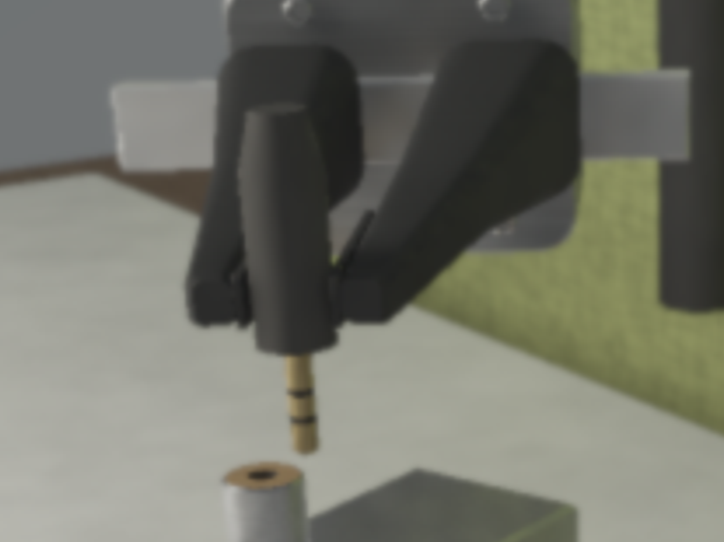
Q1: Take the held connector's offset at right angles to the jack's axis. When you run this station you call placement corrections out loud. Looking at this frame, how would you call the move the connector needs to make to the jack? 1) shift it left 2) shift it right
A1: 1

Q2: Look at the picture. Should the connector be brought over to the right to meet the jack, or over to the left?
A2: left

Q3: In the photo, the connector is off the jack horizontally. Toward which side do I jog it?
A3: The left side

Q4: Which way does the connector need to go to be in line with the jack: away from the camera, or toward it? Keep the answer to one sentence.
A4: It needs to go toward the camera.

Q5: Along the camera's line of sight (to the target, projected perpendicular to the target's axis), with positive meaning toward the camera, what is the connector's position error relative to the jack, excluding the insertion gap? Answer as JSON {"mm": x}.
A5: {"mm": -3.1}

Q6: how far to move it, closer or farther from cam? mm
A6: closer, 3.1 mm
